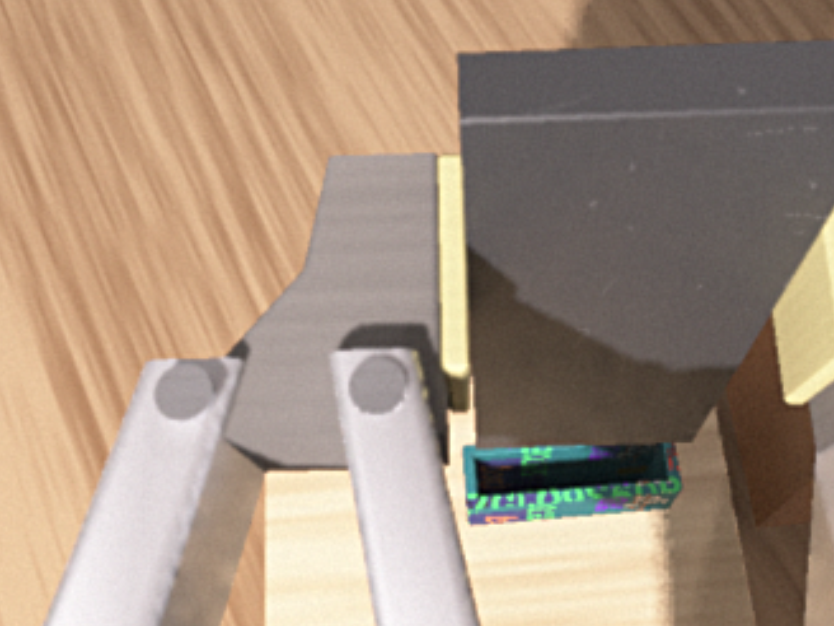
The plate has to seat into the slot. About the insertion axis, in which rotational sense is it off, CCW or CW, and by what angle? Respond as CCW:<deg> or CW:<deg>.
CW:3
